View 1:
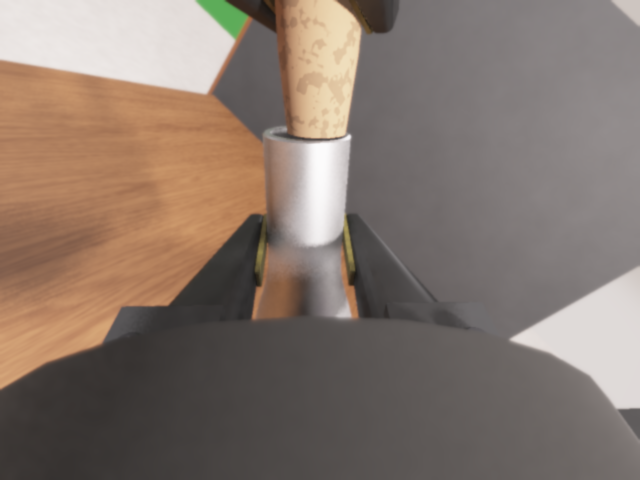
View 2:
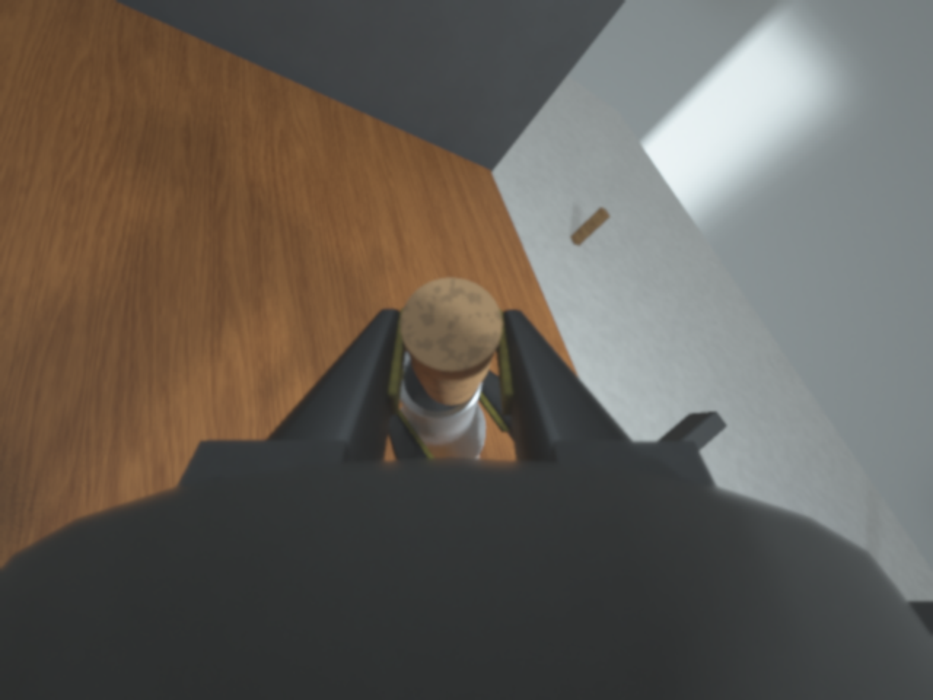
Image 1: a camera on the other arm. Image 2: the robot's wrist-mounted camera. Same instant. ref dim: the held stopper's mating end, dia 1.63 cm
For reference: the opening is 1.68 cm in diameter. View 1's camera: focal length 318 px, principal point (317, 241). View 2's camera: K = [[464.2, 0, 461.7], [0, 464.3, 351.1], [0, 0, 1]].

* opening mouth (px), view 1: (306, 132)
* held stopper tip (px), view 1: (316, 132)
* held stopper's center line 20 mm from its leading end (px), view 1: (318, 26)
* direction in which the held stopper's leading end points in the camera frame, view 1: [-0.03, 0.88, 0.48]
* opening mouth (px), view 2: (438, 376)
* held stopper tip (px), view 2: (450, 377)
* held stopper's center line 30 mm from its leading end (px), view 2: (451, 326)
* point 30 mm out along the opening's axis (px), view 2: (436, 325)
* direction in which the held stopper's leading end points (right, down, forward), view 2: [-0.02, 0.35, 0.94]
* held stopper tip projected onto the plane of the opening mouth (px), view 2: (450, 378)
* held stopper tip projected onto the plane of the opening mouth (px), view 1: (316, 134)
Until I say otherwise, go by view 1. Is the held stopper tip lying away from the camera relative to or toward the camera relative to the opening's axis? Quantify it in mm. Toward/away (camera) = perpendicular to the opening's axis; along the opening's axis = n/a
toward, 2 mm
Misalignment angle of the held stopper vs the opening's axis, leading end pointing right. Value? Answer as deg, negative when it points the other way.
0
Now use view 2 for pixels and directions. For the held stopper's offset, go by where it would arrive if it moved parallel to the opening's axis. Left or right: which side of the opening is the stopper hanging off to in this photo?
right
